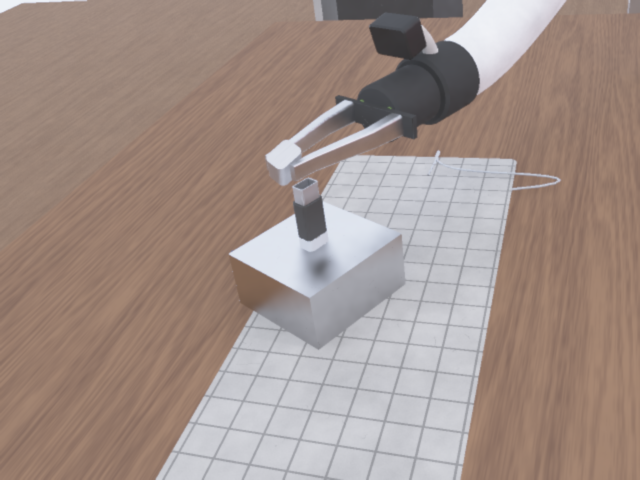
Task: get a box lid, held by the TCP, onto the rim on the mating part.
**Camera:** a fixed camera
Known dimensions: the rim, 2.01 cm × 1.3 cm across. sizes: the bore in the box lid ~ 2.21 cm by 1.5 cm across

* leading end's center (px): (286, 171)
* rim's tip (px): (304, 184)
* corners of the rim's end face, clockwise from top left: (291, 186), (308, 177), (318, 181), (301, 190)
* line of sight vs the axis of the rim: 62 degrees
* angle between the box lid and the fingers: 107 degrees
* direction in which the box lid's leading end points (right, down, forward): [0.05, 0.47, 0.88]
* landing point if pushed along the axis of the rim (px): (290, 192)
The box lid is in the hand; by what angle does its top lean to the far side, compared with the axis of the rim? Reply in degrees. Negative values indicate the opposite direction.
-29
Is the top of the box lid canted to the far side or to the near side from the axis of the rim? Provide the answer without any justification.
near side
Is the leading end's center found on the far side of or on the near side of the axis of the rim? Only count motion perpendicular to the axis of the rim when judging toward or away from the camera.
near side
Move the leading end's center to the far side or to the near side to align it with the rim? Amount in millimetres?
far side, 9.9 mm
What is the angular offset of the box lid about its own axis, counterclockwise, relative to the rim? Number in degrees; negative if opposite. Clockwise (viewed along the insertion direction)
0
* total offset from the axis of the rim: 17.1 mm
